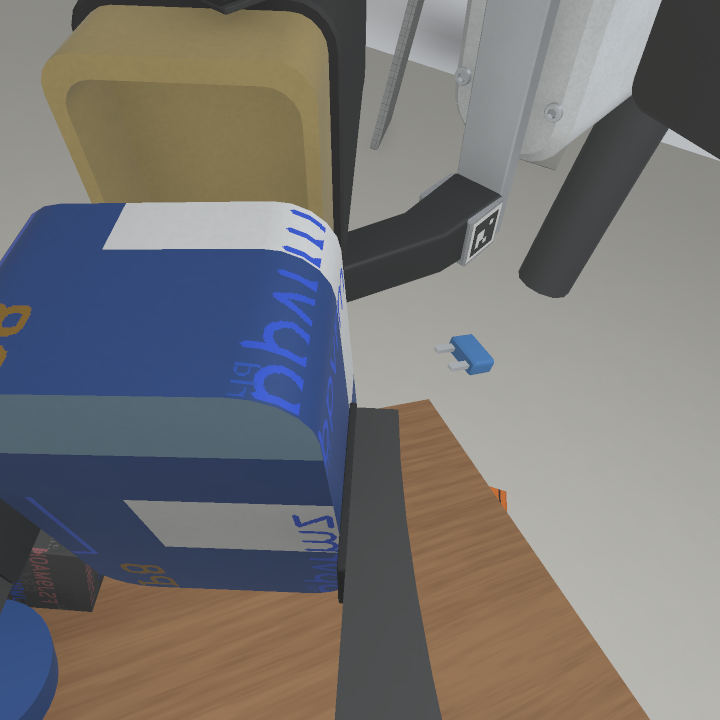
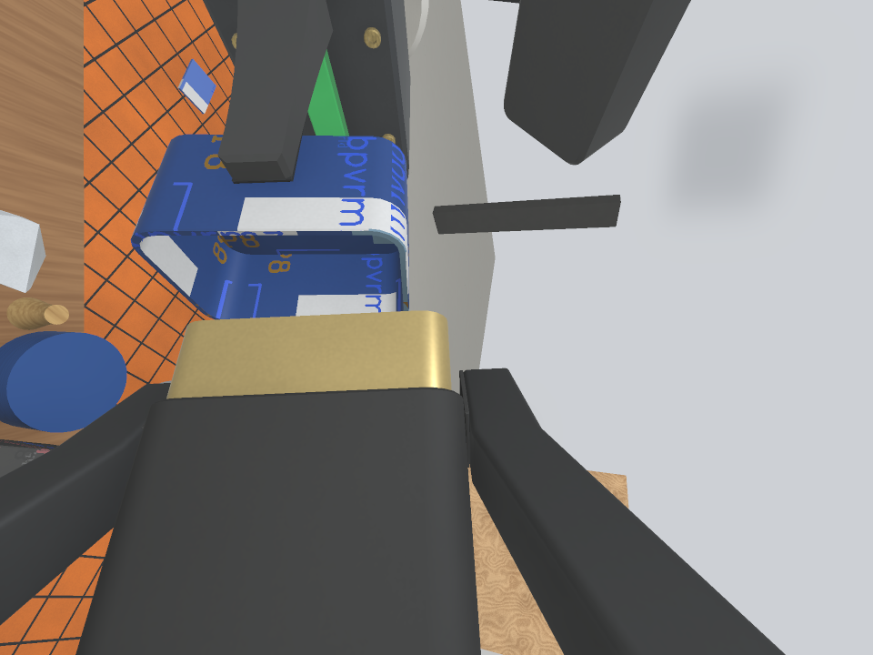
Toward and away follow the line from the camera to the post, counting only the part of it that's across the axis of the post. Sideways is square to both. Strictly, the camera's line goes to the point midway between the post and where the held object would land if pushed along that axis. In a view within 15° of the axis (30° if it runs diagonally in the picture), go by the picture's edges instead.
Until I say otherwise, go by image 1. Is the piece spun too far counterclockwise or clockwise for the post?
Counterclockwise
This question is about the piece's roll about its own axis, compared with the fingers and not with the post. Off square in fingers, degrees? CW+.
-4°
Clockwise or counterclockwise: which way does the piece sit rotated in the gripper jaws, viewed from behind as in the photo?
Counterclockwise
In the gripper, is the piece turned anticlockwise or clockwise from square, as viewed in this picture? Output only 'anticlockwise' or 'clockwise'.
anticlockwise
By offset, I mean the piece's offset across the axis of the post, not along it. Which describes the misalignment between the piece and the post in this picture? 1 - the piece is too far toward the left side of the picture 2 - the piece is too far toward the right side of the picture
2
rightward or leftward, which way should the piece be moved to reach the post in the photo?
leftward
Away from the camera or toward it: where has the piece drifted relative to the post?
Away from it
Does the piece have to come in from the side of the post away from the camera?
Yes
